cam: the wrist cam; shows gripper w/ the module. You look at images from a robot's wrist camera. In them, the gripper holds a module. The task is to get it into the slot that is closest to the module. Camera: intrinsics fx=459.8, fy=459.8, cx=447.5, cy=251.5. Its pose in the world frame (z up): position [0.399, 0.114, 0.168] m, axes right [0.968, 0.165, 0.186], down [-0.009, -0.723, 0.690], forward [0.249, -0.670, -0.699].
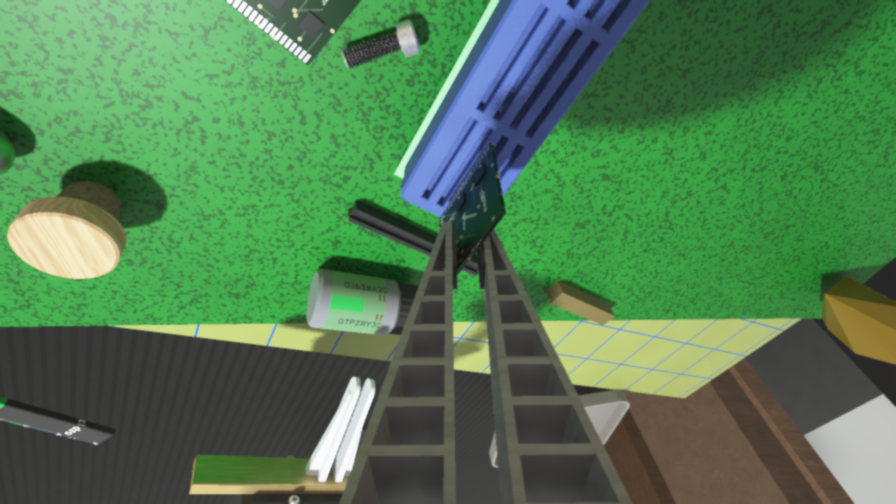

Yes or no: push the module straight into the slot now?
Yes. It's lined up and straight, so slide it straight in.
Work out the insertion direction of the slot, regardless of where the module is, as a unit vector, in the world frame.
[0.20, -0.07, -0.98]
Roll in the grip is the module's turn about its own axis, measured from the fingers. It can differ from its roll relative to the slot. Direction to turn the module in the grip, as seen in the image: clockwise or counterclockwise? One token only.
counterclockwise
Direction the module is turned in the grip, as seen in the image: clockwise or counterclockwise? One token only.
clockwise
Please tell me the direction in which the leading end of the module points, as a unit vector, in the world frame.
[0.20, -0.07, -0.98]
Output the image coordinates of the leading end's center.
(465, 182)
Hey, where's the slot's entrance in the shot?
(463, 169)
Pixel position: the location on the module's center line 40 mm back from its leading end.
(468, 243)
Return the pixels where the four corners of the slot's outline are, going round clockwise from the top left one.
(487, 126), (493, 130), (443, 206), (436, 203)
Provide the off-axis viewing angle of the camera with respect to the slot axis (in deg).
28°
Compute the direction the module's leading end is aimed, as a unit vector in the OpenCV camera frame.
[0.00, -0.63, 0.78]
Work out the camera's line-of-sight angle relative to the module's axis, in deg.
30°
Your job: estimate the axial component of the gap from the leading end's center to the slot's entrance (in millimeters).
10.4 mm
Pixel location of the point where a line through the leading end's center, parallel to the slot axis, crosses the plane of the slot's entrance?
(464, 170)
